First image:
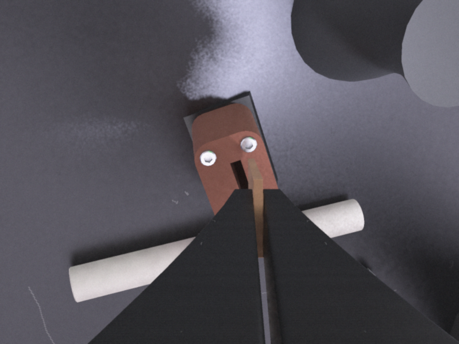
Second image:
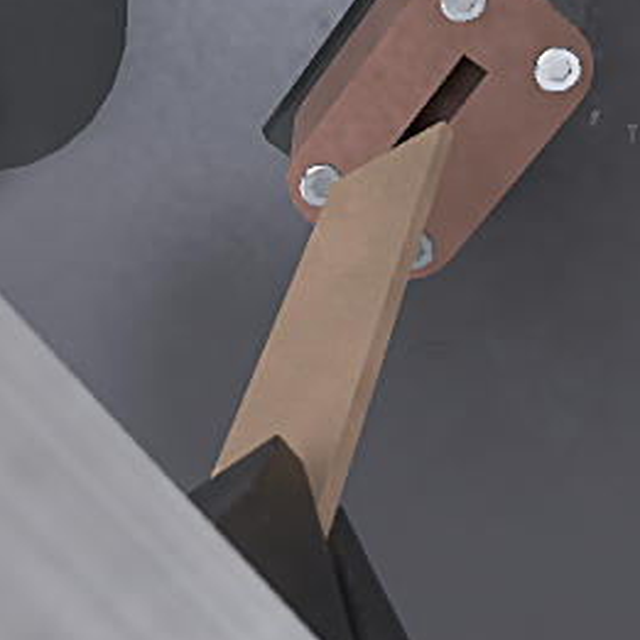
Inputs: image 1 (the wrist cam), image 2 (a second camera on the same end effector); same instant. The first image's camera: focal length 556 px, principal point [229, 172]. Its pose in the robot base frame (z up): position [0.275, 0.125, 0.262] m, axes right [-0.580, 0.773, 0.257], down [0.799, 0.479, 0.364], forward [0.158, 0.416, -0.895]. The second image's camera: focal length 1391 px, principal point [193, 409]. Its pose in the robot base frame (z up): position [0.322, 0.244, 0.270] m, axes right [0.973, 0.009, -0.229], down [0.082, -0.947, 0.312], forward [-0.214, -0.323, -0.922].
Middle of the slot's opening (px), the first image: [243, 183]
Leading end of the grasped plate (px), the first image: [251, 183]
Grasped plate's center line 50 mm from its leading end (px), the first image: [255, 203]
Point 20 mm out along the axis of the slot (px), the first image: [249, 209]
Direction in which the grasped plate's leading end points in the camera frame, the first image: [0.02, -0.09, 1.00]
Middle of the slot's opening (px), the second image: [429, 123]
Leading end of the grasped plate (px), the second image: [391, 157]
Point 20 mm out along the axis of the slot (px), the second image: [440, 159]
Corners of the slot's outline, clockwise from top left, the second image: [463, 53], [488, 72], [396, 189], [372, 172]
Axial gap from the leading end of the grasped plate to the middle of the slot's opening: 11 mm
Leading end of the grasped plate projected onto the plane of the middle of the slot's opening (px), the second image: [388, 138]
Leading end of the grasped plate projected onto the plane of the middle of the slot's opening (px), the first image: [247, 170]
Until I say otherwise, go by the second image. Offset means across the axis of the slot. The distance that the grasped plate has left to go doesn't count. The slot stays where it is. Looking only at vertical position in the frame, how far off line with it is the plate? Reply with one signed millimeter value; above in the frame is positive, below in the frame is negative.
-2 mm
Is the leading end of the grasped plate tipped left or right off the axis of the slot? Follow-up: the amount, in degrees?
Right, 12°
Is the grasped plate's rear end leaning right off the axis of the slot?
No
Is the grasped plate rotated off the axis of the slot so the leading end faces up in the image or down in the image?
Up
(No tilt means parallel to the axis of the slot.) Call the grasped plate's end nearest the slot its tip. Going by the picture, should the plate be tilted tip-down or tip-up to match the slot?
tip-down
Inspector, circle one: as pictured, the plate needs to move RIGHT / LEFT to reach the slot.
Right
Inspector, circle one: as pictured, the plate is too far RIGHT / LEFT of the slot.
Left
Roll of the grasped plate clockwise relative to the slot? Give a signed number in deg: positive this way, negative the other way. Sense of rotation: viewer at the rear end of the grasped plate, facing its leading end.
18
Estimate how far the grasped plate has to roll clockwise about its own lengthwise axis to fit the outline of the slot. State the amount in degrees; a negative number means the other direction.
-18
